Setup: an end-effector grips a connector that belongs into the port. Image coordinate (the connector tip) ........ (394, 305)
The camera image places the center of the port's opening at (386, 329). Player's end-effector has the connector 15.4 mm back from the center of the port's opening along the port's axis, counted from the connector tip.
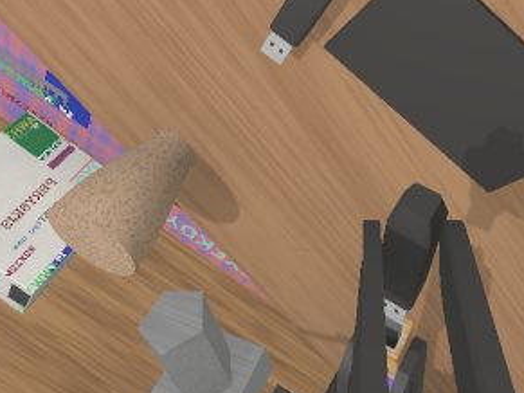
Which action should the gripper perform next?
Swing the connector's back end 5 deg left and 2 deg away from the camera, pivoting on its tip. Move the connector 2 mm left and 1 mm away from the camera. Then push it straight in.
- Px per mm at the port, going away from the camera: 3.6
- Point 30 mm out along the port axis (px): (388, 272)
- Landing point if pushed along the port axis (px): (392, 332)
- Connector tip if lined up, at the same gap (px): (387, 302)
